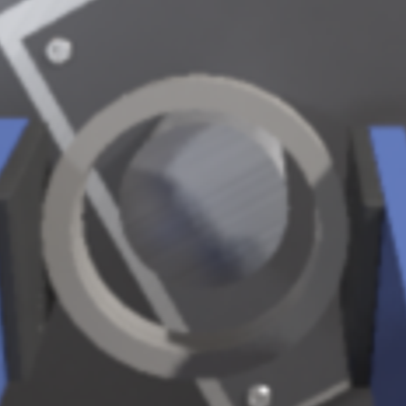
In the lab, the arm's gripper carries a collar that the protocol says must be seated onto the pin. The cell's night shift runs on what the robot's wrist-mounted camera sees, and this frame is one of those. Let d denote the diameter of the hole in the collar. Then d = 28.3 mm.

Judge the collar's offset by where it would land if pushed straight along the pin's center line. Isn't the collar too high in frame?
Yes

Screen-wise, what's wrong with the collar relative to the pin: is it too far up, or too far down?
It's too far up on the screen.

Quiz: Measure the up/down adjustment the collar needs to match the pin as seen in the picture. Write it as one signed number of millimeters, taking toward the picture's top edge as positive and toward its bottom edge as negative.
-0.7 mm
